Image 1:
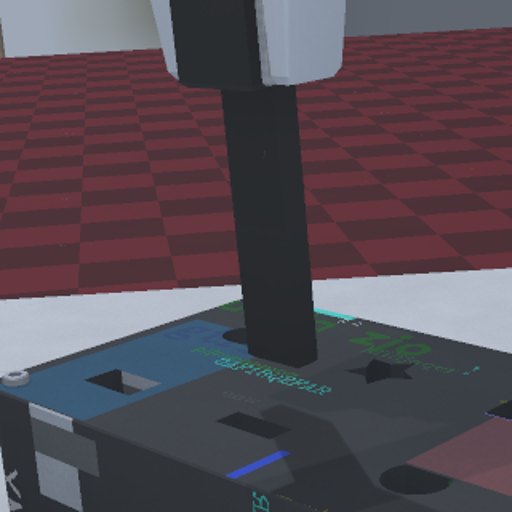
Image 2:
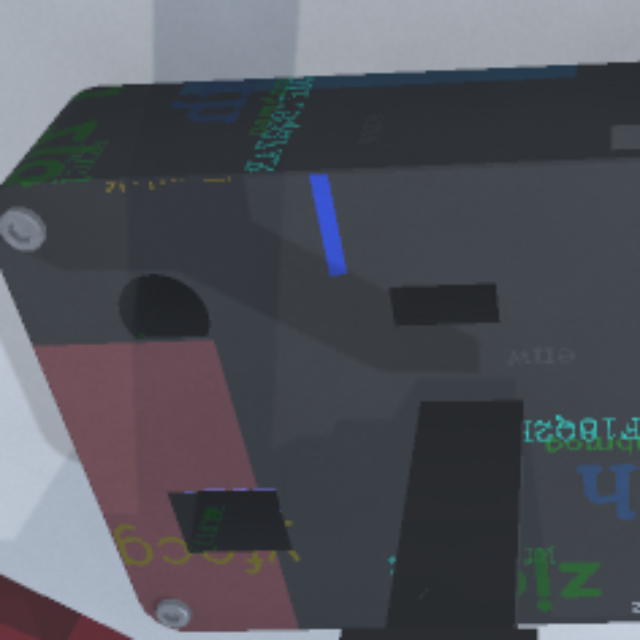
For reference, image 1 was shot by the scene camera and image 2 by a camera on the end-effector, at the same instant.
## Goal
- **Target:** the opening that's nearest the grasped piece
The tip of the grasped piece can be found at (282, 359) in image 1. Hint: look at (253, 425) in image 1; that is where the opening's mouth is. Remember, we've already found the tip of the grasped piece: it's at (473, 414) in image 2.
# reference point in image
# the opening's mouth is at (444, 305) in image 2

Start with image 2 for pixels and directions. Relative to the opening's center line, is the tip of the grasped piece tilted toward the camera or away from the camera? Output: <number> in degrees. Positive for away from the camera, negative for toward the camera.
2
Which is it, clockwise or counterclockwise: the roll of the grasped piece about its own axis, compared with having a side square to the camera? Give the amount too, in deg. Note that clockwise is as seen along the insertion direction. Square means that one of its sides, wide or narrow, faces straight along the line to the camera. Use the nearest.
counterclockwise, 8 deg
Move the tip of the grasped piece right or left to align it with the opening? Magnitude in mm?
left, 6 mm
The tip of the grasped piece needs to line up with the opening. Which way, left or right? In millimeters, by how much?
left, 6 mm
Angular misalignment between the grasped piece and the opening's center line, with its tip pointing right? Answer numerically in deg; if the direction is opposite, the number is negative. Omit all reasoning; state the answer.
-1
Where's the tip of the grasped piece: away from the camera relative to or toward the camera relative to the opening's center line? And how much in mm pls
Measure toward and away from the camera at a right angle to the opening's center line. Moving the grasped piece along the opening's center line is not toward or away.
away, 10 mm
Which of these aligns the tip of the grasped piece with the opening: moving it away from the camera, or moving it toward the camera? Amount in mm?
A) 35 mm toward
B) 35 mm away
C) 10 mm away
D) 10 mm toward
D
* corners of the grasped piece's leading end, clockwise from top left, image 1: (253, 356), (268, 350), (313, 362), (297, 368)
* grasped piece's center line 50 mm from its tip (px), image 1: (256, 79)
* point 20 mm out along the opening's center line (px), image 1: (246, 317)
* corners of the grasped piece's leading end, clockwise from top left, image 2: (426, 402), (518, 402), (519, 427), (428, 427)
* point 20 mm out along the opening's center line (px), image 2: (428, 392)
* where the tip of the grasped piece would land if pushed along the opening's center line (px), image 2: (478, 378)
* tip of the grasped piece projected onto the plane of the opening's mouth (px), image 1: (285, 402)
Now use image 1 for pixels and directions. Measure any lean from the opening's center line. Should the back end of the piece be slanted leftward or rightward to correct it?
It should be slanted rightward.
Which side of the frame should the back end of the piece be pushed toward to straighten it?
Right
